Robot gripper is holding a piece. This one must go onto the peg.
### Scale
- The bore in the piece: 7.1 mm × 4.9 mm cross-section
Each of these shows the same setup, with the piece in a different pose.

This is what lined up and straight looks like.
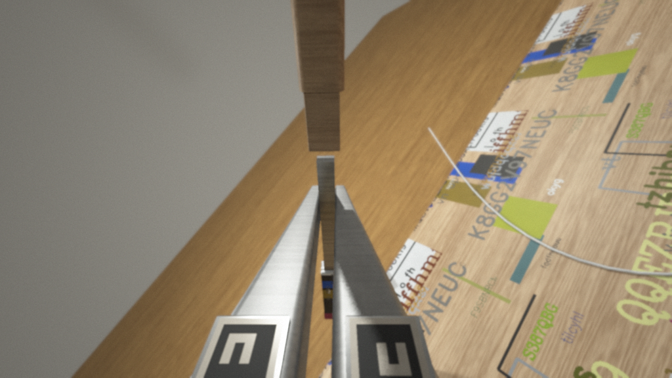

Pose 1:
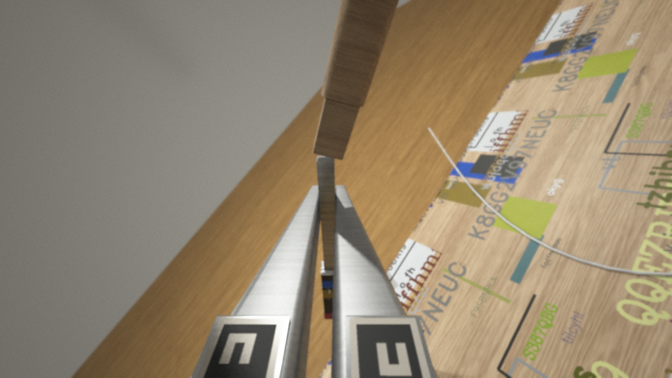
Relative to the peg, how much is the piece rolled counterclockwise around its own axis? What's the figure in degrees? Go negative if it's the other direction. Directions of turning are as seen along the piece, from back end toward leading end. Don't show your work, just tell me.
-1

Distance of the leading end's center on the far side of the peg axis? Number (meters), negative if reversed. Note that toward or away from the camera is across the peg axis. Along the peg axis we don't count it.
-0.0001

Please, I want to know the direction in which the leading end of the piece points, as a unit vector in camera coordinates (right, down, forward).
[-0.25, 0.75, 0.61]

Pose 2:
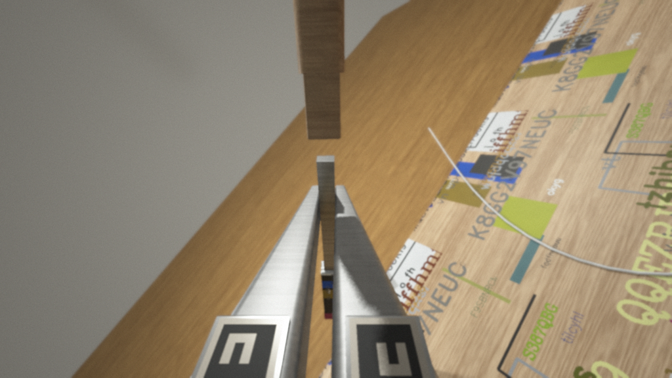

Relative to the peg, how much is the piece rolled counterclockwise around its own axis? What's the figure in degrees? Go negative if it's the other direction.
+2

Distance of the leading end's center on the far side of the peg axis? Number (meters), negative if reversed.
-0.0019

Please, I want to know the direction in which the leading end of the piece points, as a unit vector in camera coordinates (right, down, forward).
[0.02, 0.89, 0.45]

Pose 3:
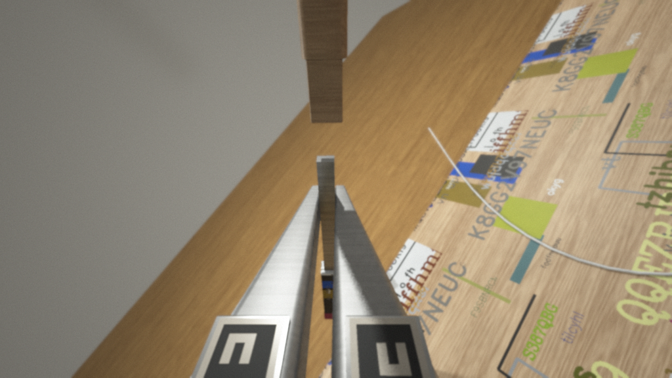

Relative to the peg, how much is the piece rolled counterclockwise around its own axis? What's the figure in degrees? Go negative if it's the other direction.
0

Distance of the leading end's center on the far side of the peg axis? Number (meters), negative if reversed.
+0.0056

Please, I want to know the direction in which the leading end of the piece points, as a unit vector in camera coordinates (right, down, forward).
[0.02, 0.80, 0.60]
